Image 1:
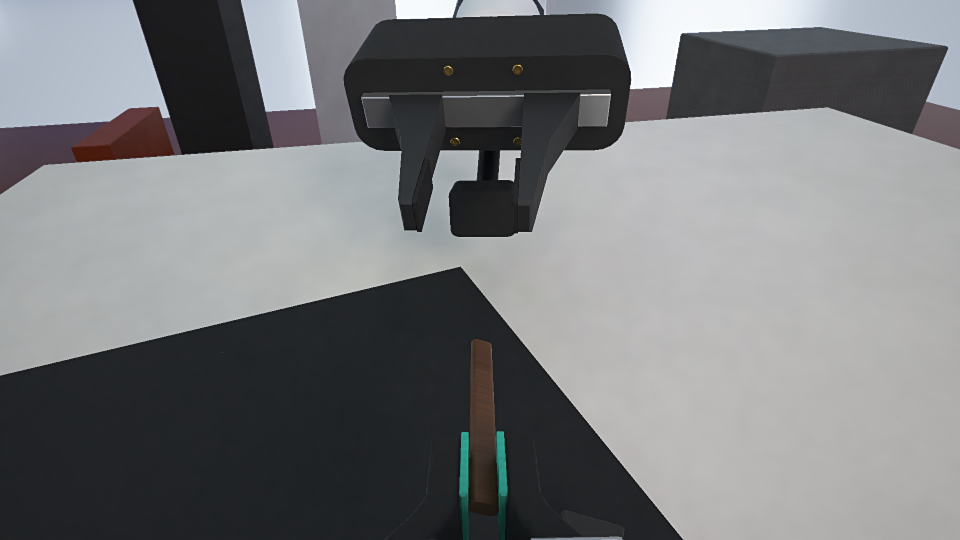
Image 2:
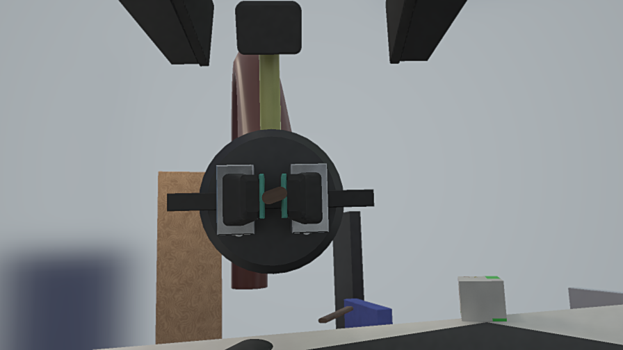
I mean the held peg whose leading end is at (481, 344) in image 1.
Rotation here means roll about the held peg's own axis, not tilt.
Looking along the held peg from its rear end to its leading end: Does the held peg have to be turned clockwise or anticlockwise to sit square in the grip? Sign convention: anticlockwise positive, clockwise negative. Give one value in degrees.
19
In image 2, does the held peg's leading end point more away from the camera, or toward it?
Toward
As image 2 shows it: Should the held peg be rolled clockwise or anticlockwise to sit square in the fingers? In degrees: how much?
19° clockwise
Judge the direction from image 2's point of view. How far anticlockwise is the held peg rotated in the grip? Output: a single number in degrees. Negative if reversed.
19
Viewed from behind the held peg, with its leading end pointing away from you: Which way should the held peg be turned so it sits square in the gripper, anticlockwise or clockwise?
Anticlockwise
